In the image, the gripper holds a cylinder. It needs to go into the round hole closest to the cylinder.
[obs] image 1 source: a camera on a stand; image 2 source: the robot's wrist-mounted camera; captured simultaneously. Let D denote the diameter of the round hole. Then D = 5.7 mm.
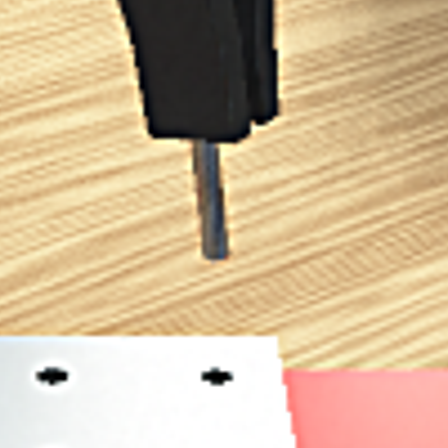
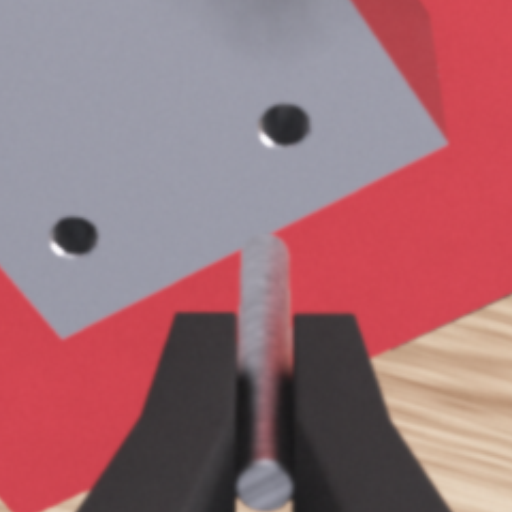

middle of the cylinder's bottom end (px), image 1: (216, 256)
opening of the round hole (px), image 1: (217, 376)
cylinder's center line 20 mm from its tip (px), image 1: (205, 151)
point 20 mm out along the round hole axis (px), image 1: (220, 279)
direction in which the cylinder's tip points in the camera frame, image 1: [0.11, 0.95, 0.28]
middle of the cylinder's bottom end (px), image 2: (264, 253)
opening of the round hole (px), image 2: (284, 126)
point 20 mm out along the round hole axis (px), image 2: (283, 224)
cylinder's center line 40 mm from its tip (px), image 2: (264, 468)
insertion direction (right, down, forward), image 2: [0.07, -0.50, 0.86]
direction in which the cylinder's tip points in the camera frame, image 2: [0.06, -0.35, 0.93]
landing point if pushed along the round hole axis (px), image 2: (268, 126)
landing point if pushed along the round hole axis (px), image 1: (212, 381)

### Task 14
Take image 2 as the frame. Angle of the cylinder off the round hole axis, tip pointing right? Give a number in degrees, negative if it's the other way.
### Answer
-1

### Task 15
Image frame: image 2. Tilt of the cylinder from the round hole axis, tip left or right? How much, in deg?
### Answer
left, 1 deg

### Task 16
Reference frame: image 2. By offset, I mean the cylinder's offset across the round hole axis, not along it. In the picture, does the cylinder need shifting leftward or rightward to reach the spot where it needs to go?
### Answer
It needs shifting rightward.

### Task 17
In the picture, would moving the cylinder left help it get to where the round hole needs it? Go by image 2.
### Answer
No

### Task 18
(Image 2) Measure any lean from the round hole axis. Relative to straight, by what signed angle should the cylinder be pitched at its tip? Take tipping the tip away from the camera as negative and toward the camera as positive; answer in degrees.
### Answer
+9°

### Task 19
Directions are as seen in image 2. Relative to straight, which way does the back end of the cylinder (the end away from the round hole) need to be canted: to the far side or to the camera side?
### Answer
Far side
